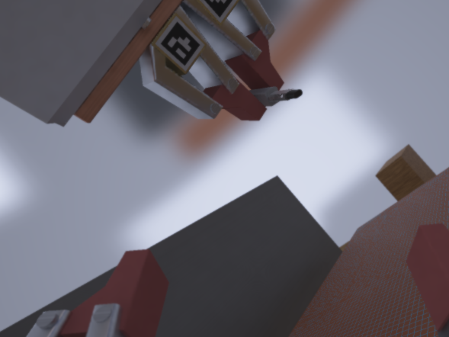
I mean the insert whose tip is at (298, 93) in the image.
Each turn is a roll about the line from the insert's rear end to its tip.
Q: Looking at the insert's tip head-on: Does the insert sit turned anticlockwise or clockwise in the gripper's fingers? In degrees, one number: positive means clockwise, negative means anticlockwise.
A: +23
